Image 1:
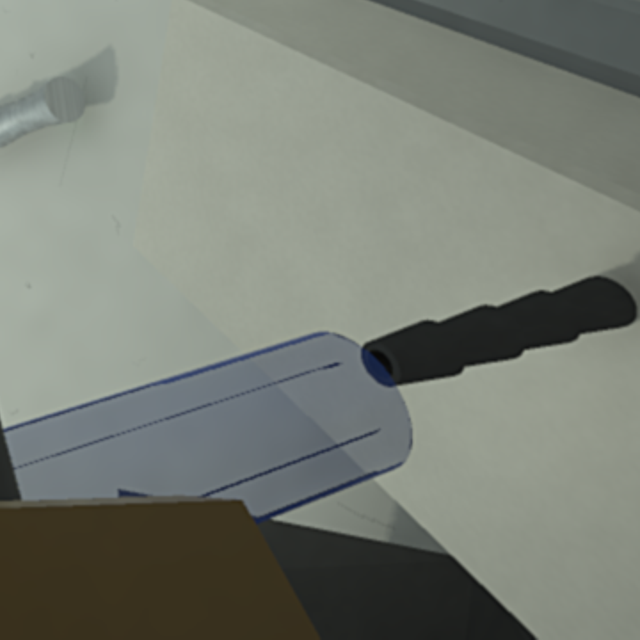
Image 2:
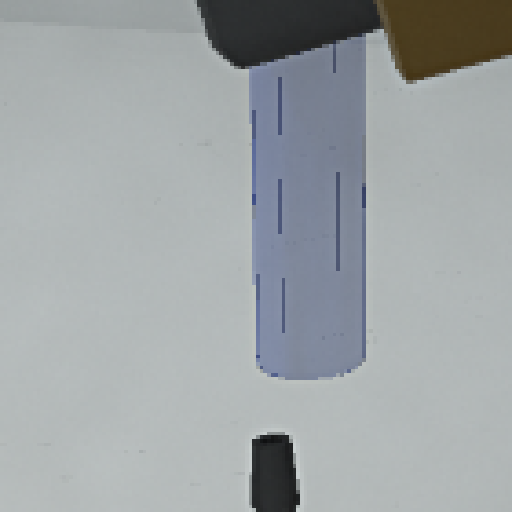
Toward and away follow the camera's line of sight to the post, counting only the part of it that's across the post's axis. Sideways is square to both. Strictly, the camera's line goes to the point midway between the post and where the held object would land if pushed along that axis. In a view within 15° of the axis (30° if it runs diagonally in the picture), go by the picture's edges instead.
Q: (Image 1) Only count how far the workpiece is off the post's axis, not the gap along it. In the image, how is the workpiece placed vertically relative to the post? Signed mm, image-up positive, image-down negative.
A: -1.5 mm

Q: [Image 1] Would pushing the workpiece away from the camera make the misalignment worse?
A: No

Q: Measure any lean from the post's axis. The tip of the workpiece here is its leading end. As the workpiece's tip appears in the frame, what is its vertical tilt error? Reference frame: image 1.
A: Tip tilted up

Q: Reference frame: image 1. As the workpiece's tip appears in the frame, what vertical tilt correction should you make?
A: Tip tilted down
